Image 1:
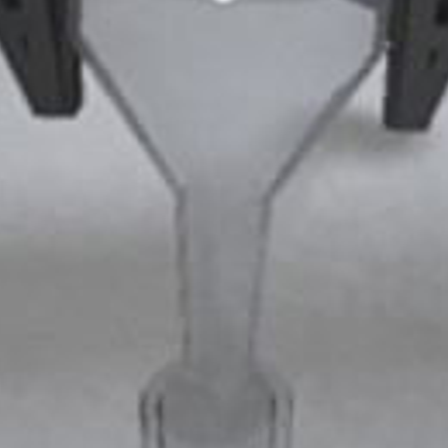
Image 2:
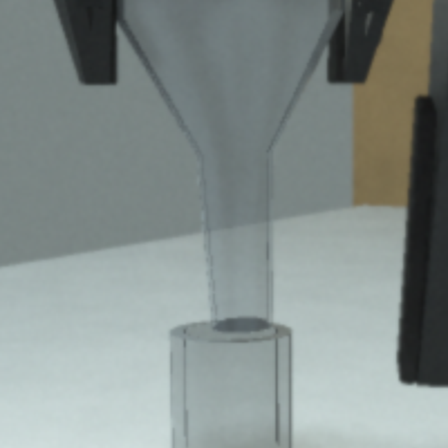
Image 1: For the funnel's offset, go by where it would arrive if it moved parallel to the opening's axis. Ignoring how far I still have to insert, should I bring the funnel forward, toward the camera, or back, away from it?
I should bring it forward.

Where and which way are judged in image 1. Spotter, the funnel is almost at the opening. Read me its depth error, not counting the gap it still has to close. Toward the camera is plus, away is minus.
-5.2 mm

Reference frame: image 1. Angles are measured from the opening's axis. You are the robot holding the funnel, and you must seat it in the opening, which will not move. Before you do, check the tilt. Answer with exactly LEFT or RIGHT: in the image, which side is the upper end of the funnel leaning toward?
RIGHT
